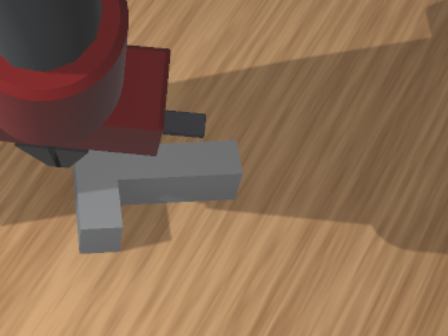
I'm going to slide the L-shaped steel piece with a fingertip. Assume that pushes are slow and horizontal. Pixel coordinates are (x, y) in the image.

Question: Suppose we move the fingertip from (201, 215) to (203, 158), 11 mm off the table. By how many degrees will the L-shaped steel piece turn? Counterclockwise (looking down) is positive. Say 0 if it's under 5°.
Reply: 28
